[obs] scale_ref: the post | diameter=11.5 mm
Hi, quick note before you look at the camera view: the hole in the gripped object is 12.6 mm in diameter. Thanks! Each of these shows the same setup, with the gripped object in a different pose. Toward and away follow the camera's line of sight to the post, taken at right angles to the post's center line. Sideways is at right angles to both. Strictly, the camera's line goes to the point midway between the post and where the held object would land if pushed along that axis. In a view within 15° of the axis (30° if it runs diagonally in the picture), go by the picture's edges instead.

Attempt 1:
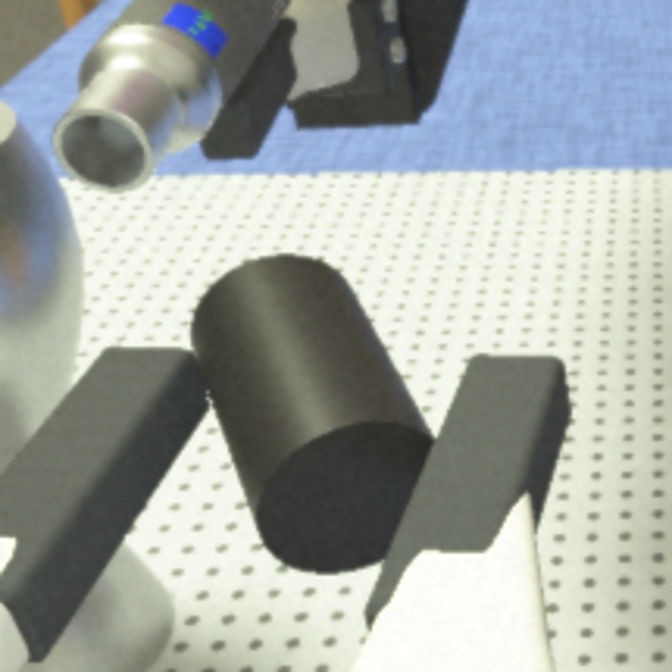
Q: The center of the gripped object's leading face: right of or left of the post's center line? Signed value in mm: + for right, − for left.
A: +24

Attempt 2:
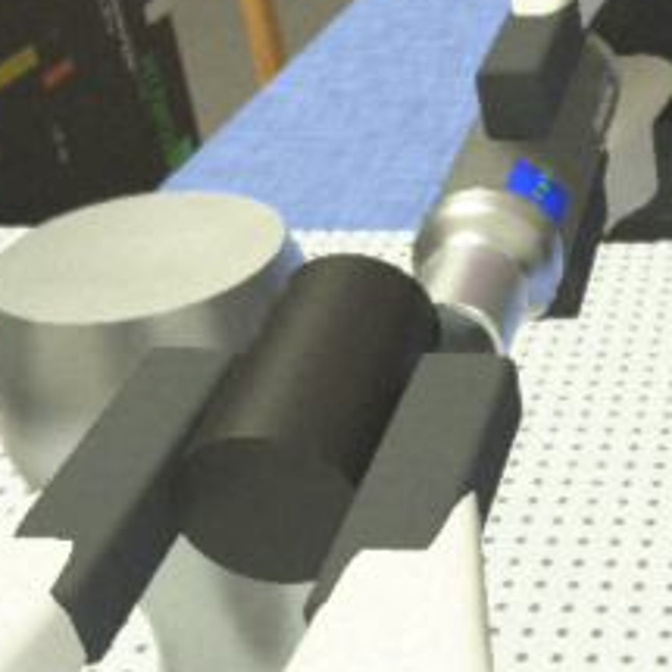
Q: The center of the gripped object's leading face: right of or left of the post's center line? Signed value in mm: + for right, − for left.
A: -9

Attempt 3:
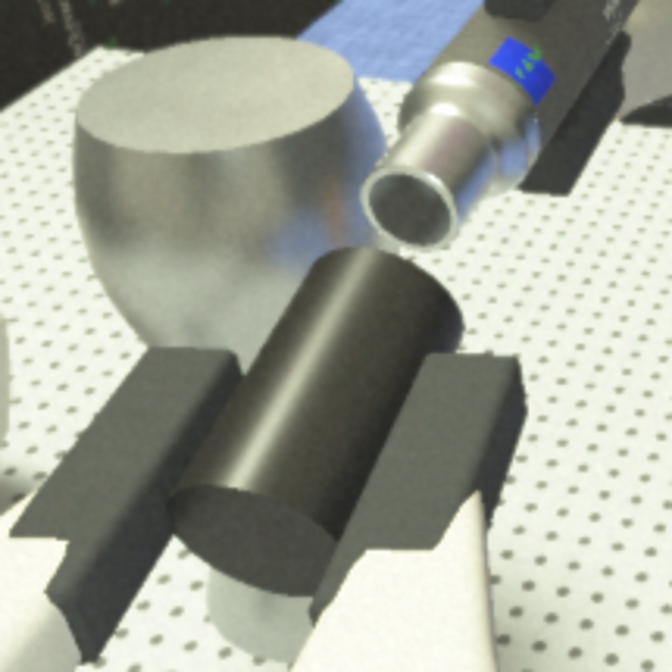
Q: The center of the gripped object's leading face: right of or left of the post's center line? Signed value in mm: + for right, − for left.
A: +4
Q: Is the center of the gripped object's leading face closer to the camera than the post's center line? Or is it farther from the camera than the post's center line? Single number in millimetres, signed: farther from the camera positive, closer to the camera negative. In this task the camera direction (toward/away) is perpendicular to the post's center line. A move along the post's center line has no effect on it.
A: -3

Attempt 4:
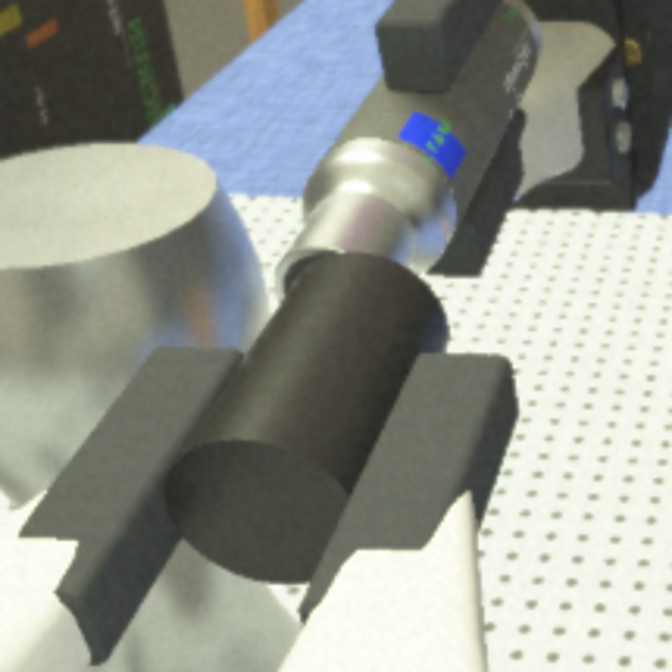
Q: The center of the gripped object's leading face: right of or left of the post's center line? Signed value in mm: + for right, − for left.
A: +5

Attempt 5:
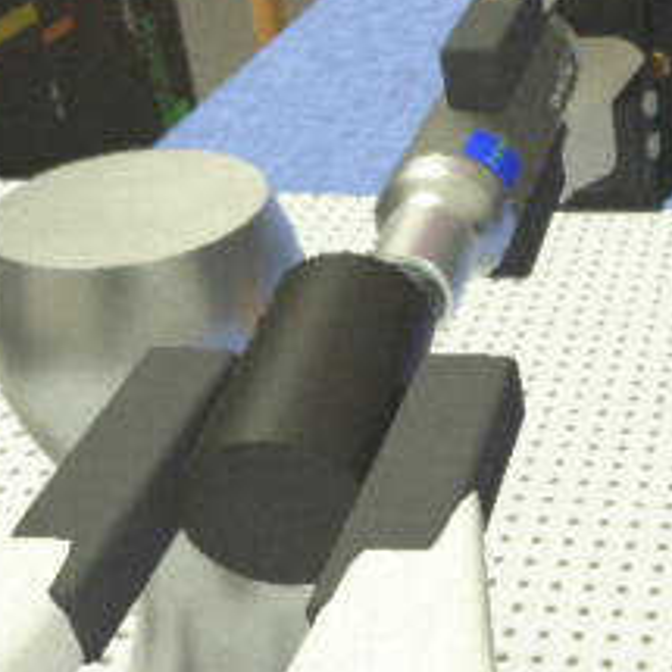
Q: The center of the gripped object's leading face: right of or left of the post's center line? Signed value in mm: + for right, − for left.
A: -4
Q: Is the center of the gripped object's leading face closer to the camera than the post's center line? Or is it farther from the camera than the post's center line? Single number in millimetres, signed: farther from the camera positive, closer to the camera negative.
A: -7
